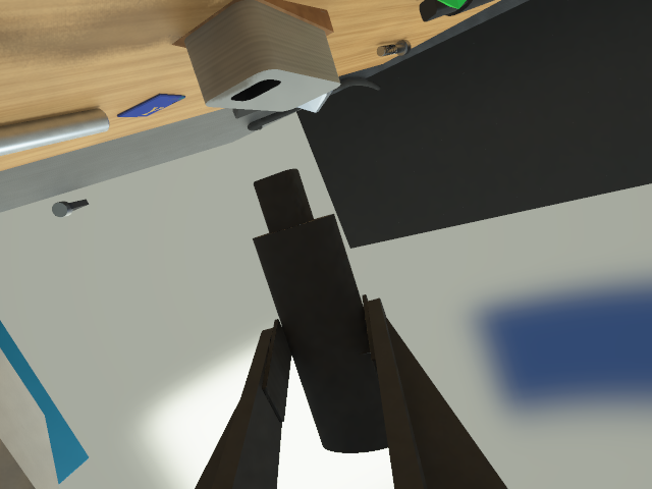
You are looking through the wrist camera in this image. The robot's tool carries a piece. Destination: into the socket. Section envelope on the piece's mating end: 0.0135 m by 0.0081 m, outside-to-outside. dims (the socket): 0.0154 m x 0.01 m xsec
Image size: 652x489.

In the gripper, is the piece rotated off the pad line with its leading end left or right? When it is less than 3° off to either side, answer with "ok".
ok
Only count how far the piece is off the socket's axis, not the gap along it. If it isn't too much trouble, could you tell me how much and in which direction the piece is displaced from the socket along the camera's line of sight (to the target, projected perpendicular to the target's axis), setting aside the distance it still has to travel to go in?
2.6 mm toward the camera
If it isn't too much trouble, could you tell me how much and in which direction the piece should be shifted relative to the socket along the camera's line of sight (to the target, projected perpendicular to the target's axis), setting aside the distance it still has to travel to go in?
2.6 mm away from the camera
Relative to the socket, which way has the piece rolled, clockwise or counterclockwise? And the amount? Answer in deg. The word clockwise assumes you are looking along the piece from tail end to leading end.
9° clockwise
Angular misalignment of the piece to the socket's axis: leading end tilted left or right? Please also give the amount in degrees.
0°
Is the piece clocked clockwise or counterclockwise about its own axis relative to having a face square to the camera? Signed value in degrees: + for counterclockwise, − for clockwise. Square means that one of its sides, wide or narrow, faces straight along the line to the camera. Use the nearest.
26
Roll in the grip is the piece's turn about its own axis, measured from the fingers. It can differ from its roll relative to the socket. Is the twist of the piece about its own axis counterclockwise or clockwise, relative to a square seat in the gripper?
counterclockwise
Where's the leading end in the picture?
(275, 175)
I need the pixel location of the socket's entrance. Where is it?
(255, 90)
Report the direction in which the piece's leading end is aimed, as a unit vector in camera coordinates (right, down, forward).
[-0.30, -0.95, -0.11]
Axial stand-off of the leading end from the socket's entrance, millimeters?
25.6 mm
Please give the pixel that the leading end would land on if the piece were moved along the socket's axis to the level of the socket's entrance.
(247, 90)
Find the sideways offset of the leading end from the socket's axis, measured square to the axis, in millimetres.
3.5
